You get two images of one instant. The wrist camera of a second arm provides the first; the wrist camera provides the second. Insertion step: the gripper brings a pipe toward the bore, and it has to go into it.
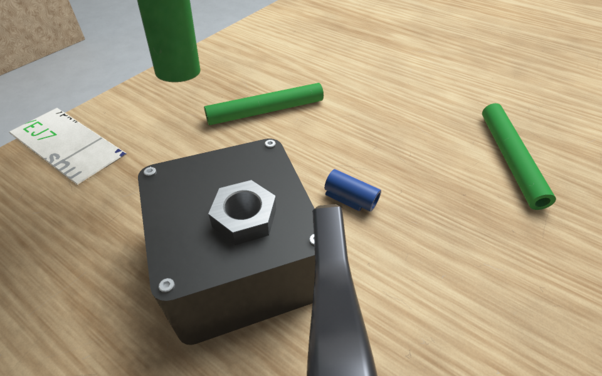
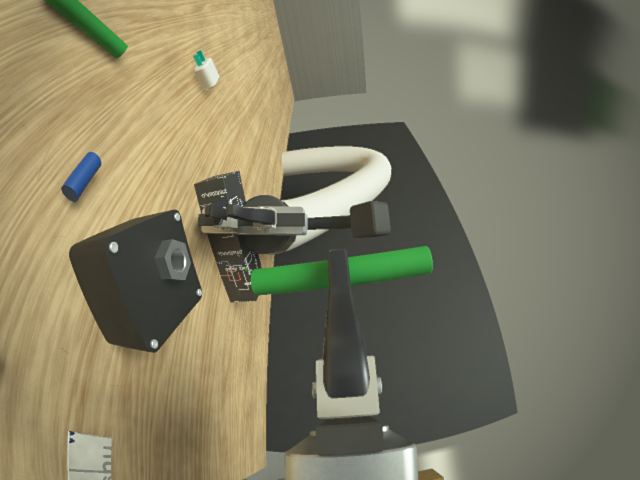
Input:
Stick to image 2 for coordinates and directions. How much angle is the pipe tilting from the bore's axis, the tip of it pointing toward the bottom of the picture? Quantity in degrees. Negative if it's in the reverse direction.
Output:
+2

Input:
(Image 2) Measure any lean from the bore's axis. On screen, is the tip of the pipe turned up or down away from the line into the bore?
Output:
down

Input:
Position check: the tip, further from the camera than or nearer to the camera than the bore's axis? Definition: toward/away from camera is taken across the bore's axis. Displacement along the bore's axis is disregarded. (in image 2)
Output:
nearer

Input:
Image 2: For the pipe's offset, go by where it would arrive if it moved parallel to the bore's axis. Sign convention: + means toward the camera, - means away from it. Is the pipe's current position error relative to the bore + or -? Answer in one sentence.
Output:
The error is +.

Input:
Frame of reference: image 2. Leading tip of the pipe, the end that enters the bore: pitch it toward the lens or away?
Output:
Toward the lens

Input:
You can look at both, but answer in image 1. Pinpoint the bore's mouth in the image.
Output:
(242, 204)

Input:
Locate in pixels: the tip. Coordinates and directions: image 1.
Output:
(178, 71)

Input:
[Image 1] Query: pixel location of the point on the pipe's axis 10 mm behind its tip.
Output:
(171, 37)

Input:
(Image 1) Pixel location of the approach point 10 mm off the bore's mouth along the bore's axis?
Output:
(239, 187)

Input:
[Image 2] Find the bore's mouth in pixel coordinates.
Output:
(178, 260)

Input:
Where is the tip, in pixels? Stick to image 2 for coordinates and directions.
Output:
(256, 282)

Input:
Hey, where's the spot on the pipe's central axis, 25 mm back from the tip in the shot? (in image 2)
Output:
(305, 277)

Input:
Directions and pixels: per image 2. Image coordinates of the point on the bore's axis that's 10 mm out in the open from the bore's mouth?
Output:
(191, 259)

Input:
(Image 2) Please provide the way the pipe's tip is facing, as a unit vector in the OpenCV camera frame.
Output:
[-0.98, 0.14, 0.14]

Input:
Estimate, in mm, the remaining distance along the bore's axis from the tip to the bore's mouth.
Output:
52.1 mm

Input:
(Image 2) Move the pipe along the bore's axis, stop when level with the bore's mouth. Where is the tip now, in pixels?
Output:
(173, 286)

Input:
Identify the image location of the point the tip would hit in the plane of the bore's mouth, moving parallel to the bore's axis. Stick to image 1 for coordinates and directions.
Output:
(207, 189)

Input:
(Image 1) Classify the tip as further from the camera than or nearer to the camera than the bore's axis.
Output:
further

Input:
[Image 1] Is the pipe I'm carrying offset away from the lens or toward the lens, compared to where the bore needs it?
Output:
It's offset away from the lens.

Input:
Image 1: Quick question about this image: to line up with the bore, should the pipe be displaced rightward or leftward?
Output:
It should be displaced rightward.

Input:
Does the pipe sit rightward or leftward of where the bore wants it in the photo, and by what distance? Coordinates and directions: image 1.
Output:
Leftward, 11.9 mm

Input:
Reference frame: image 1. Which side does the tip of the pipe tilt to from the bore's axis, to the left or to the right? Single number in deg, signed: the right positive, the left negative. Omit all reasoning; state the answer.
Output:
-3

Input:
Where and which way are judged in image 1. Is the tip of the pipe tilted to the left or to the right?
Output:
The tip is tilted to the left.
